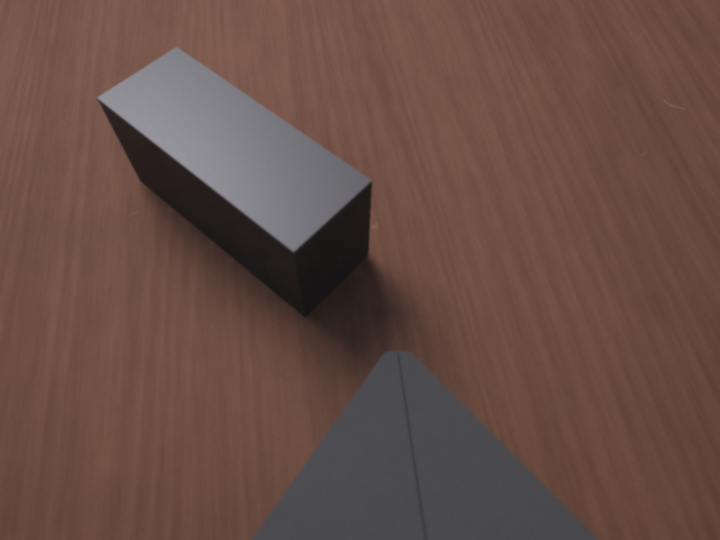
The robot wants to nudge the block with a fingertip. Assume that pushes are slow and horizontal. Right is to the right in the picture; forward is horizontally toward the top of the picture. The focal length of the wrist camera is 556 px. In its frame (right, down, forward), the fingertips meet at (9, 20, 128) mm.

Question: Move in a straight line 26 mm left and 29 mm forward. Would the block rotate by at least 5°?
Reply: No.
